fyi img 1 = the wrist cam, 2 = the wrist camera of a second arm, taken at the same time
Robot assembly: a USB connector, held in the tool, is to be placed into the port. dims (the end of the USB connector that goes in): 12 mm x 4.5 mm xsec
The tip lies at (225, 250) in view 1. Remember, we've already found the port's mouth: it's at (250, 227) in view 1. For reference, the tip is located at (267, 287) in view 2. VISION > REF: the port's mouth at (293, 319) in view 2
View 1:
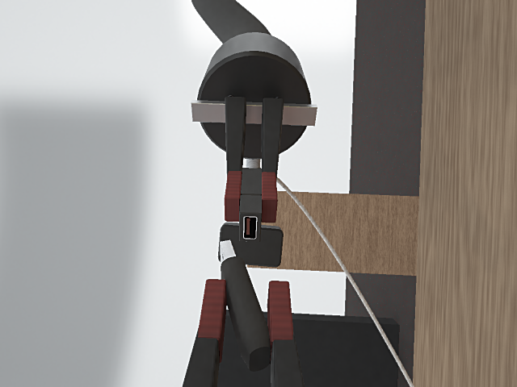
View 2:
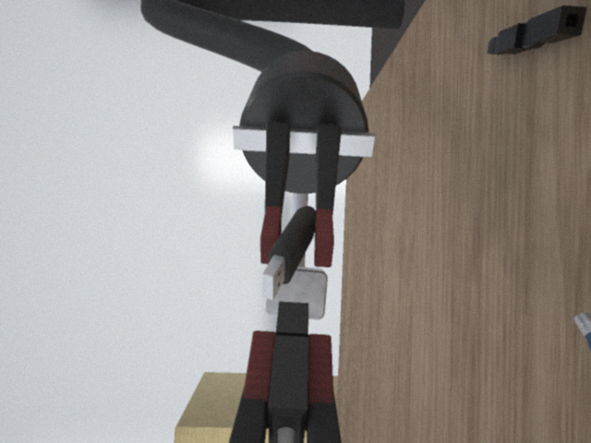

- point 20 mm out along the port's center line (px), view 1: (248, 260)
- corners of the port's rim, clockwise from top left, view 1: (244, 216), (256, 217), (255, 238), (244, 238)
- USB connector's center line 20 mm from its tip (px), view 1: (237, 288)
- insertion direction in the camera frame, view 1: [0.00, -0.58, 0.81]
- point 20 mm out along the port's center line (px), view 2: (295, 279)
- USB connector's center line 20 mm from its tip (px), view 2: (286, 255)
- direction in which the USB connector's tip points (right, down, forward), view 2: [-0.33, 0.52, -0.79]
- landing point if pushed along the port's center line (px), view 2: (263, 316)
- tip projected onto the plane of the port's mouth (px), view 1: (227, 228)
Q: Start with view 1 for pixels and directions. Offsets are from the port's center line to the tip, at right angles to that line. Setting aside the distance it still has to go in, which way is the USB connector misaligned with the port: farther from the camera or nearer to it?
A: Farther
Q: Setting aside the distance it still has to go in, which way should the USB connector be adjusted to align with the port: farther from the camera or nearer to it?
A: Nearer
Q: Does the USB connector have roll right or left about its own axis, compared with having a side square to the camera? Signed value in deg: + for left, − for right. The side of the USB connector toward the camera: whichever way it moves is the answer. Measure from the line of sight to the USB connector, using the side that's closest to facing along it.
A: -11
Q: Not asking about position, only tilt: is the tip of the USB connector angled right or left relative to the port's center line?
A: left
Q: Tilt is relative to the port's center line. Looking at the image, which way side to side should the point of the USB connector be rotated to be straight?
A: Right
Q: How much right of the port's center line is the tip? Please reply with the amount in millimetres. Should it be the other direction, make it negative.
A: -9.9
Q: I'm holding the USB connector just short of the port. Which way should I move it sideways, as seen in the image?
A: Right.
